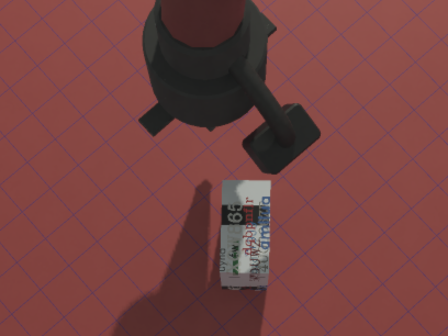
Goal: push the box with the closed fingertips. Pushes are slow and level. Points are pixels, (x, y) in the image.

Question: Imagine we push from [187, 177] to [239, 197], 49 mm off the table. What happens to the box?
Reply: It slides, and turns clockwise by about 15° (seen from above).
